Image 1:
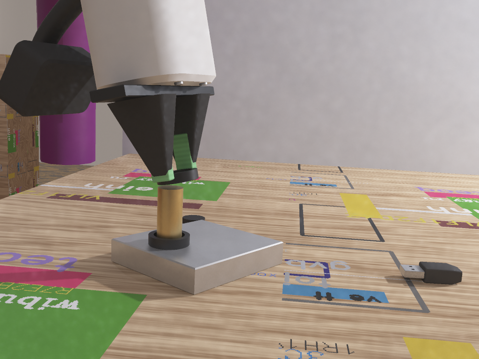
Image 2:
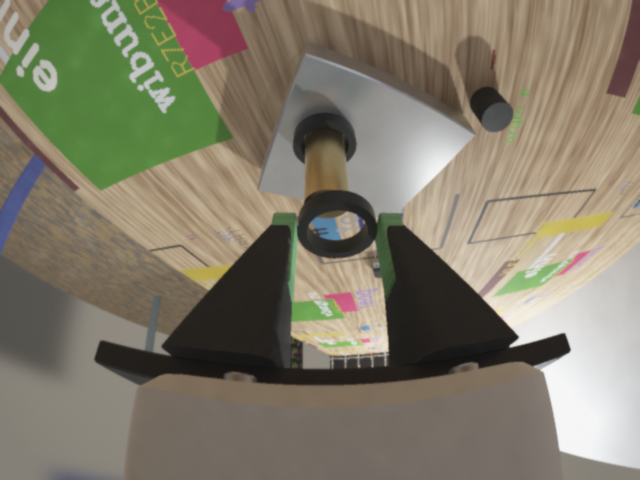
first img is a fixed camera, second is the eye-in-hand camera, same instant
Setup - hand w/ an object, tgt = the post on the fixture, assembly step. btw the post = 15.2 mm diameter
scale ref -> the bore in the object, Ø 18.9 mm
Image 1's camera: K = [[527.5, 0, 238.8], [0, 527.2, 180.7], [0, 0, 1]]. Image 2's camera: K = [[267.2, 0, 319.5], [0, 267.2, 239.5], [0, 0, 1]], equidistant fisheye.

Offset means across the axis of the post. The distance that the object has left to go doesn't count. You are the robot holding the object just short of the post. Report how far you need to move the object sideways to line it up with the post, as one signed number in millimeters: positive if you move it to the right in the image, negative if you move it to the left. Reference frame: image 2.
-3 mm
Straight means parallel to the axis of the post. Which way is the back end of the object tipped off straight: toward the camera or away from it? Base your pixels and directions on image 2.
The back end is tipped toward the camera.
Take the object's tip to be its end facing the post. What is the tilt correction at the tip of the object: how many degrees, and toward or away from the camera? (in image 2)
12° toward the camera
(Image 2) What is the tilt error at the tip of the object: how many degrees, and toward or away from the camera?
12° away from the camera
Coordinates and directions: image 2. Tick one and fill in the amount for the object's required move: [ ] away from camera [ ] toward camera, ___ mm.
Toward camera, 4 mm
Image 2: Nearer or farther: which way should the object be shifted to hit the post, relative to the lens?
Nearer
